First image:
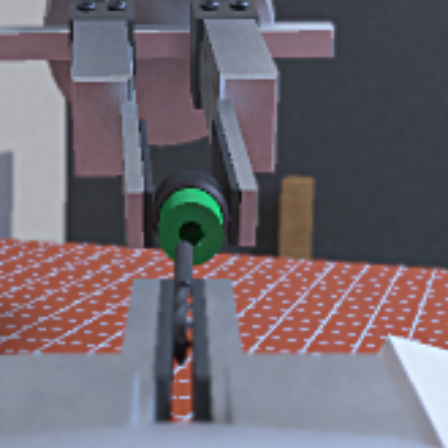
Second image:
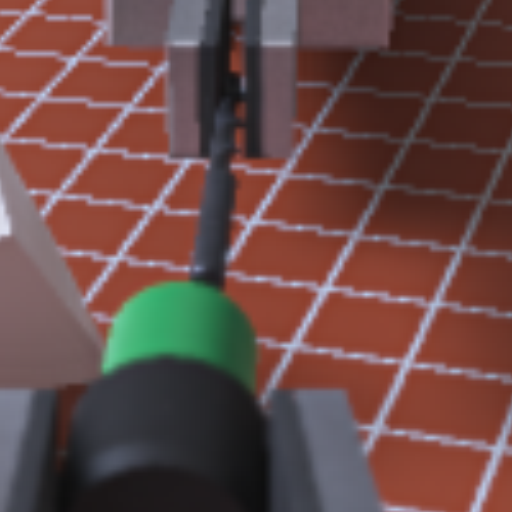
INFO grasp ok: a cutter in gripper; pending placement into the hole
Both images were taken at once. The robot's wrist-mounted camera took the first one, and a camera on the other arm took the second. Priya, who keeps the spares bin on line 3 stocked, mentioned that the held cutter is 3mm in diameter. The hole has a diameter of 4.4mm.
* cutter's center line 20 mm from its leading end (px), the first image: (183, 285)
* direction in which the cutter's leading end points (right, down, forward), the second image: [-0.06, 0.42, -0.90]
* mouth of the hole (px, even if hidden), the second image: (183, 348)
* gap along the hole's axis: 1.2 cm
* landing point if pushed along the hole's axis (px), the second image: (199, 350)
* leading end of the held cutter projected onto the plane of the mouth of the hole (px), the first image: (184, 234)
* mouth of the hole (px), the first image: (191, 234)
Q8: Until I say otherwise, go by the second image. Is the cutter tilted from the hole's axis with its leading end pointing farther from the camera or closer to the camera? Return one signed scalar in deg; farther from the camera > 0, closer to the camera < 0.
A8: -2
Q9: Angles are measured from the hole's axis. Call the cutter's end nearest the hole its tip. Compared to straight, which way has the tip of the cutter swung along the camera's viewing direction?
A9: Toward the camera
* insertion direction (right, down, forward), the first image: [-0.04, -0.22, 0.98]
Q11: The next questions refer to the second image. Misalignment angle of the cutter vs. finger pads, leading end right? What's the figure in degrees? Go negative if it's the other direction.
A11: 0
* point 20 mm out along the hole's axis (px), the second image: (197, 238)
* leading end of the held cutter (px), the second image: (206, 282)
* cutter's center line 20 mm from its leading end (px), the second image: (219, 191)
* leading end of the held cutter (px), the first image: (184, 250)
